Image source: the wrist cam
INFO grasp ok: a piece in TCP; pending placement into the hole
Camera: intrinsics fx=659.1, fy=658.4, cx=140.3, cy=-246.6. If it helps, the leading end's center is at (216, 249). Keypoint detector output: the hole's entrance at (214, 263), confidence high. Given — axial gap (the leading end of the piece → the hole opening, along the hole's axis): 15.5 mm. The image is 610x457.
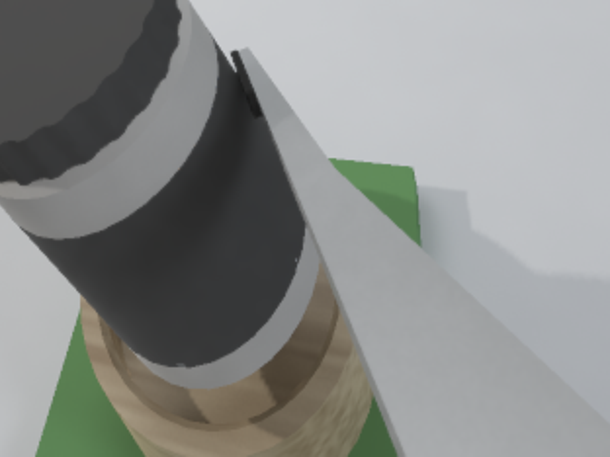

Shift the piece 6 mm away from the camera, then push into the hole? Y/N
No. Tilt the piece's upper end 10 degrees right and 7 degrees towards the camera, pivoting on its leading end. Then make that move, and guide it straight in.
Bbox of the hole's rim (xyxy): [103, 148, 333, 419]
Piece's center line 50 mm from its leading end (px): (129, 134)
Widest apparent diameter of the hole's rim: 272 px
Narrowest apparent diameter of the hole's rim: 229 px
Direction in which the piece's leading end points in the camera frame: [0.48, 0.82, 0.31]
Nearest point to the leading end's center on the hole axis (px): (200, 232)
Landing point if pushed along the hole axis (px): (229, 279)
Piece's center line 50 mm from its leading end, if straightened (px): (167, 134)
